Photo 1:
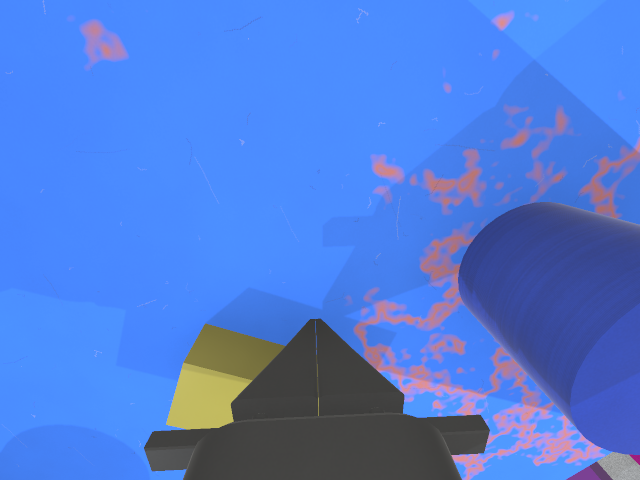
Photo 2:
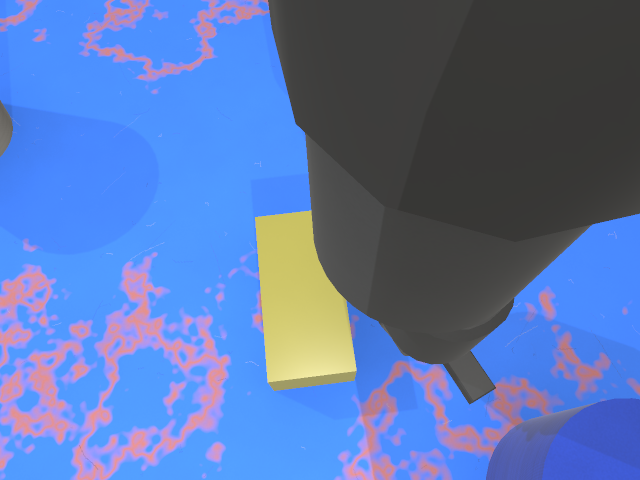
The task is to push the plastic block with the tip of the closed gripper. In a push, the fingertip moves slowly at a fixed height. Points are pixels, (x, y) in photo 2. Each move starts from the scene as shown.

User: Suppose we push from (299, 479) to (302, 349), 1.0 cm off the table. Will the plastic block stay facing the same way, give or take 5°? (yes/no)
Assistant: yes

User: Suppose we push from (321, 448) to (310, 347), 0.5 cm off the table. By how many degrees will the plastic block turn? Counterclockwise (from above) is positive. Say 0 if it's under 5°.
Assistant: 0

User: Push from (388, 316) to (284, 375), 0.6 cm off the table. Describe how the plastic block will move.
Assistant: It slides, and turns clockwise by about 45° (seen from above).

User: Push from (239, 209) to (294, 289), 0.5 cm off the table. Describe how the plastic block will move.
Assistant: It slides along with almost no turn.

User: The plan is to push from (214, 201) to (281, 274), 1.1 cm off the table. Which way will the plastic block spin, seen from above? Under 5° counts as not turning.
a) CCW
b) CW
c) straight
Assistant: b

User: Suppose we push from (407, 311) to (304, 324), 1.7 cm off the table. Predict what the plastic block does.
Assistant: It slides, and turns clockwise by about 30° (seen from above).
